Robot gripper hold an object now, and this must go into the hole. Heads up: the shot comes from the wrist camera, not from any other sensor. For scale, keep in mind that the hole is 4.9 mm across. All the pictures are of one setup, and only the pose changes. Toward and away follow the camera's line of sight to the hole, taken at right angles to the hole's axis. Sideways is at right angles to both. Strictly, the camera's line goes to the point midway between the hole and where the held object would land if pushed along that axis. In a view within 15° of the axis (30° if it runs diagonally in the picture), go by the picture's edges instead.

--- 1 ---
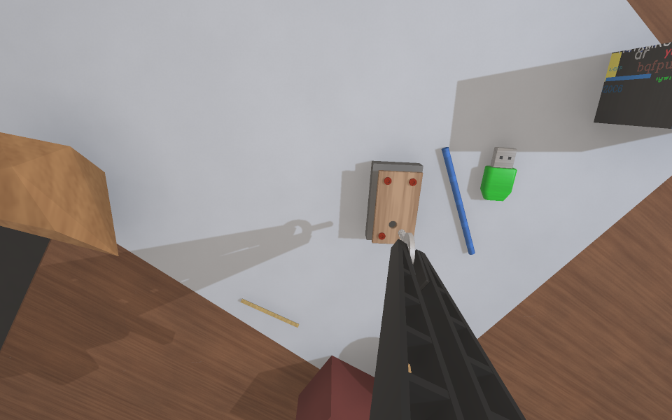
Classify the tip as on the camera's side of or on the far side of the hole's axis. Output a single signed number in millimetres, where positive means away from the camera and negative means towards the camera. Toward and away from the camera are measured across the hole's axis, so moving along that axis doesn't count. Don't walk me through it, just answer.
-1
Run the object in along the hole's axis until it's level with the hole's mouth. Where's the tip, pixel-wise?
[395, 221]
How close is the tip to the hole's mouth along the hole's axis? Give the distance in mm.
17 mm

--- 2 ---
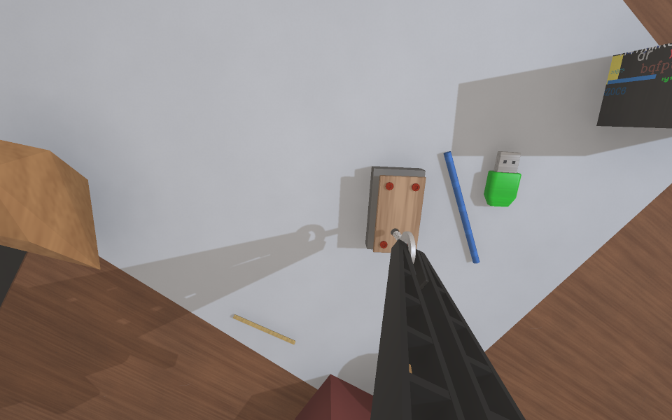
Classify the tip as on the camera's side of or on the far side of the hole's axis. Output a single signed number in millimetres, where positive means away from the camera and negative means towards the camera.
-2
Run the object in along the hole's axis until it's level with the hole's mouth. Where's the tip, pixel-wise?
[394, 229]
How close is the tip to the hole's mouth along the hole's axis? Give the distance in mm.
7 mm

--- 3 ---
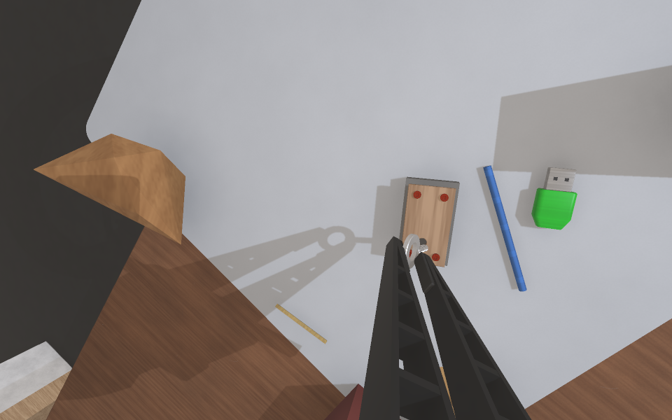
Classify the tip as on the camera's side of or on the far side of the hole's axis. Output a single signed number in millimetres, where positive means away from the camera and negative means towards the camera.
1
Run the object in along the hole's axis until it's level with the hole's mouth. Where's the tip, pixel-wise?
[425, 243]
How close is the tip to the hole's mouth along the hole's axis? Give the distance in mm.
9 mm

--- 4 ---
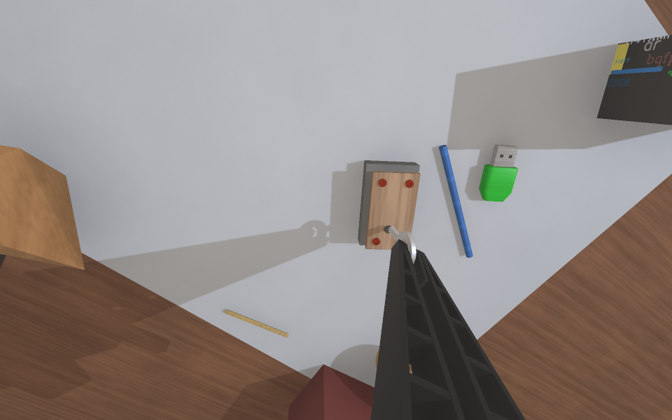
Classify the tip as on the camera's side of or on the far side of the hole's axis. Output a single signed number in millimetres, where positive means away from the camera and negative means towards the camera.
-1
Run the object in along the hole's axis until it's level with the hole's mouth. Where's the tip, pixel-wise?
[389, 226]
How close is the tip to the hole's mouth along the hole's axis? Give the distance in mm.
4 mm

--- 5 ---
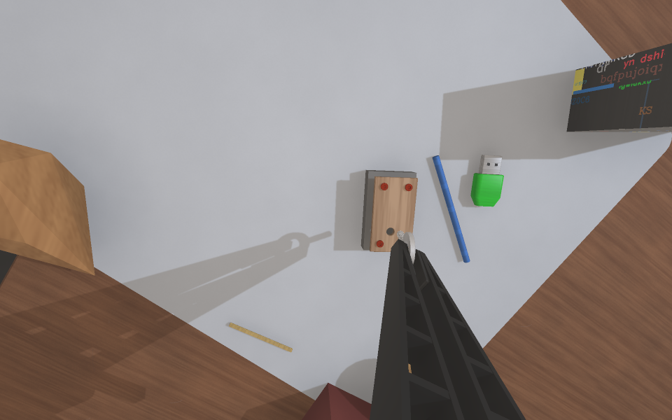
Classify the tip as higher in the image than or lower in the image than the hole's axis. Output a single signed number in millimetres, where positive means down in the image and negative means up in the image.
-3
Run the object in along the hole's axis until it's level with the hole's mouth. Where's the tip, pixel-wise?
[393, 227]
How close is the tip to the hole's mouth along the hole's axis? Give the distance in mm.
14 mm

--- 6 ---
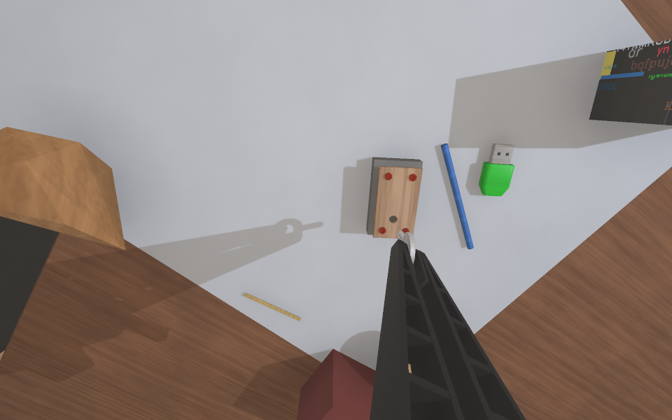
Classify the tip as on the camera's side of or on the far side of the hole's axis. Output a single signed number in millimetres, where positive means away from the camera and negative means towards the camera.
0
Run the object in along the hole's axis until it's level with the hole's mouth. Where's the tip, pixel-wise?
[393, 219]
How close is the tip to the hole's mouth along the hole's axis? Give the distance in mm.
22 mm

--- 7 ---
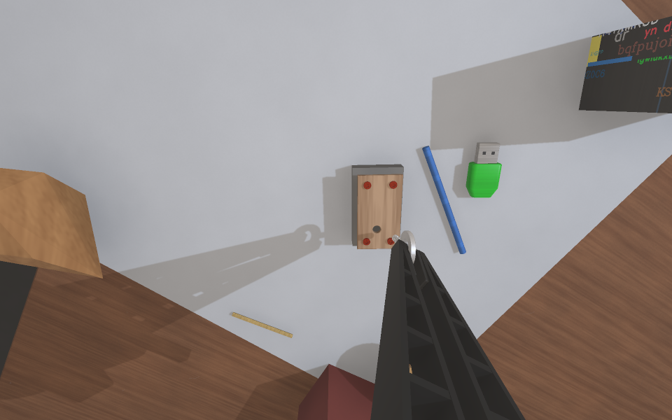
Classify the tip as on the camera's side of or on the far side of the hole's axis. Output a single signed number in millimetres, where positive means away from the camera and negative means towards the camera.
4
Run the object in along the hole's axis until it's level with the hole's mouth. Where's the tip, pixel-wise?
[391, 230]
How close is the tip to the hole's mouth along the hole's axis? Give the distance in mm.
11 mm

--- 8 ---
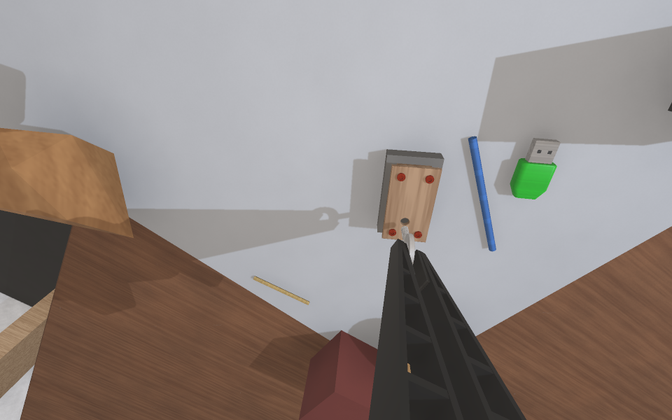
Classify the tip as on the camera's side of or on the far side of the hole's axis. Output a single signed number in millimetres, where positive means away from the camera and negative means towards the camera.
1
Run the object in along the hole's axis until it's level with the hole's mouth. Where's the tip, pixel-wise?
[403, 223]
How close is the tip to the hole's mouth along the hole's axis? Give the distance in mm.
5 mm
